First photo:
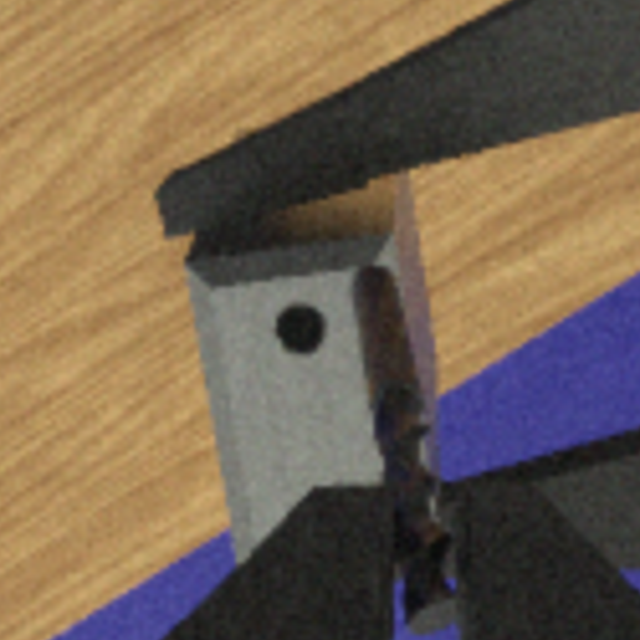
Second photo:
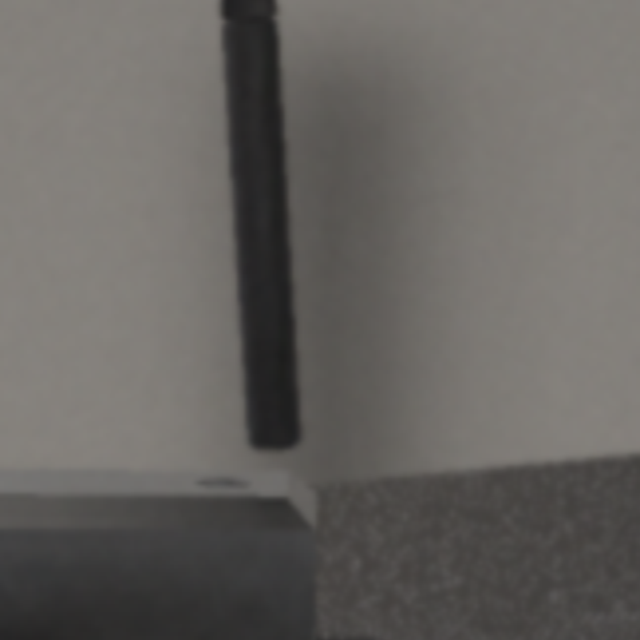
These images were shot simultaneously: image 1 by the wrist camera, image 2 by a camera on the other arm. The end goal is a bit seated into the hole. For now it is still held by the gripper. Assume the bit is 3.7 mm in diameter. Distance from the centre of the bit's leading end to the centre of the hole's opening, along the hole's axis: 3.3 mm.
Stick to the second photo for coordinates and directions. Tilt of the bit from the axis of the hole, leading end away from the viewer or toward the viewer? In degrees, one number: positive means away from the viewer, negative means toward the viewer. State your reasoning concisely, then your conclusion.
If it were straight, the bit would be seen about 83° from end-on
It's seen about 80° from end-on
Its rear end leans 83 - 80 = 3° toward the viewer, so its leading end points away from the viewer
=> 3

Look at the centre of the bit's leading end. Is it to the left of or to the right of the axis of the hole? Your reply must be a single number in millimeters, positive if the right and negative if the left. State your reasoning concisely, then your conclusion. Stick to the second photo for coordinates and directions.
Leading end at [274, 446], hole at [226, 482]
Gap along the axis ≈ 3.3 mm
Pushed straight in, it lands at [274, 496]
Its miss has a component of 47.8 px to the right
Scale that way ≈ 14.43 px/mm
Offset = 47.8 / 14.43 = 3.3 mm
=> 3.3

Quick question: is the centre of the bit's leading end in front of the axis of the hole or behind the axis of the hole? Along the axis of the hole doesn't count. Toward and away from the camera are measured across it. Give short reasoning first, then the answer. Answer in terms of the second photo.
The second photo: leading end at [274, 446], hole at [226, 482]
The first photo: leading end at [373, 286], hole at [300, 329]
Let g be the gap along the axis, d the offset away from the second photo's camera, and s the offset to the right in the second photo
s ≈ 3.3 mm
In the second photo it looks 2.4 mm out along the axis: 0.99 g + 0.13 d = 2.4
In the first photo it looks 5.0 mm across the axis (right is positive): -0.93 d - 0.36 s = 5.0
Solving: g = 3.3 mm, d = -6.7 mm
=> In front

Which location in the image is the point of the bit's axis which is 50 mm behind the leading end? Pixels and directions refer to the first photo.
[422, 534]

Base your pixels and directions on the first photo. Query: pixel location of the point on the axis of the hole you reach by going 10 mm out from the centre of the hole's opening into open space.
[294, 363]

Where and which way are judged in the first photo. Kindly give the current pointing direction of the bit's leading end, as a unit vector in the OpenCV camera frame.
[-0.13, -0.31, 0.94]

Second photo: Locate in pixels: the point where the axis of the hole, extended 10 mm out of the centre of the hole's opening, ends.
[227, 340]

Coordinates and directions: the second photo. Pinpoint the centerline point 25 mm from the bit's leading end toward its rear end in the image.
[251, 62]

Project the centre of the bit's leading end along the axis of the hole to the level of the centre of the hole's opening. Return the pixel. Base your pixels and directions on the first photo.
[374, 276]
